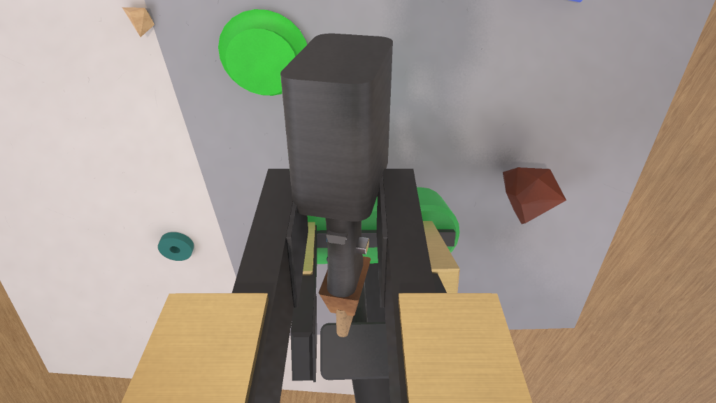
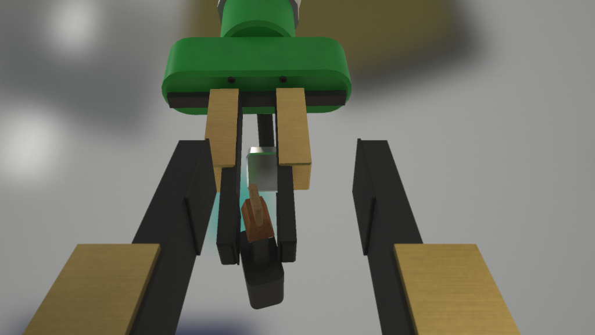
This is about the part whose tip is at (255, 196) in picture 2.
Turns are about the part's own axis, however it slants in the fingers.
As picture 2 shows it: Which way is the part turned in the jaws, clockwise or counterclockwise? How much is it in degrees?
12 degrees counterclockwise
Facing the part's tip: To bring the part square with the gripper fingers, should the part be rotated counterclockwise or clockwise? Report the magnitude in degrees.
12 degrees clockwise
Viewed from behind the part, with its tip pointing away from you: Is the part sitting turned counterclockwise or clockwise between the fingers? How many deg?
12 degrees clockwise
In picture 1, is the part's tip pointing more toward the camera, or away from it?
Away
